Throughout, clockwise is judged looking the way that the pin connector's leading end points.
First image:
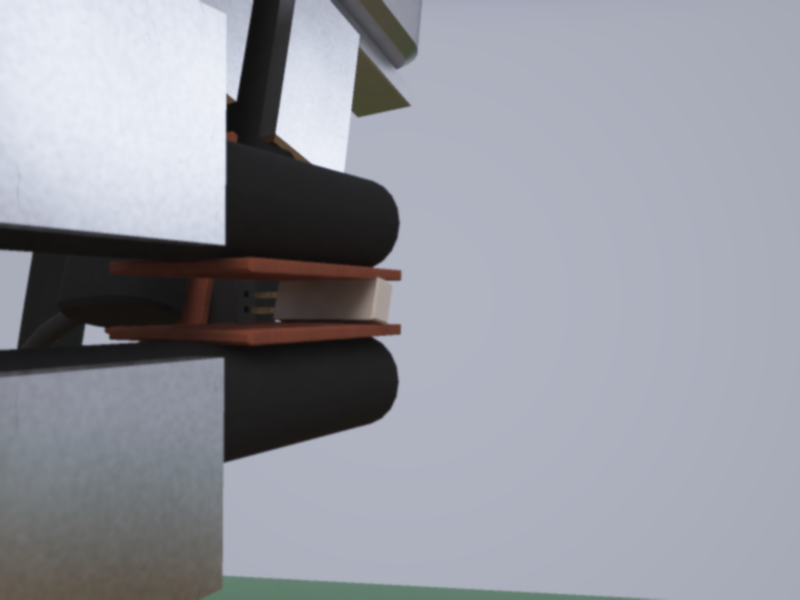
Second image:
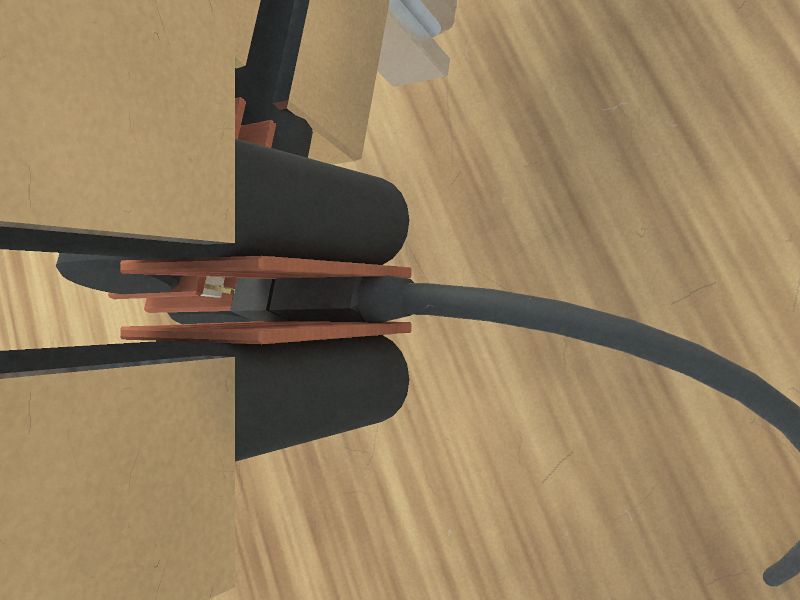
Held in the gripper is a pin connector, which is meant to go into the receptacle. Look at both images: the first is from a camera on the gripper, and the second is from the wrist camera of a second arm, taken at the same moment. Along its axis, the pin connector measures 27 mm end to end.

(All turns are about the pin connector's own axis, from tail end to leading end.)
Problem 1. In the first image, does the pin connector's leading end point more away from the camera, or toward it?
Away
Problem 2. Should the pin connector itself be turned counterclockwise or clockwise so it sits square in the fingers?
Counterclockwise
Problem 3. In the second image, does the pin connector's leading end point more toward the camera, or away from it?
Toward
